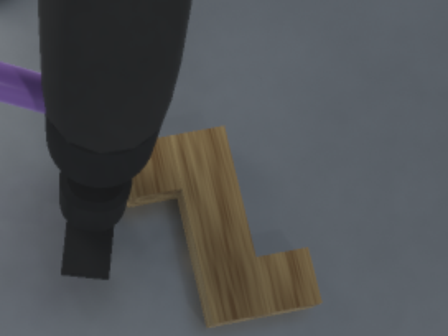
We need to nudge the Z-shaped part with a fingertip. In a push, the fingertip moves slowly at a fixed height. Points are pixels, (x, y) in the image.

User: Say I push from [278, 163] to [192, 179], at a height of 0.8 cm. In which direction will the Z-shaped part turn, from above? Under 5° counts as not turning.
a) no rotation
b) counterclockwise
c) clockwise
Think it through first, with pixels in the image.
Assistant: In the image, it goes mostly left.
The center of mass is at [215, 226].
The push's line passes above the center of mass.
Pushing left, above the center of mass, turns it counterclockwise.
Answer: b
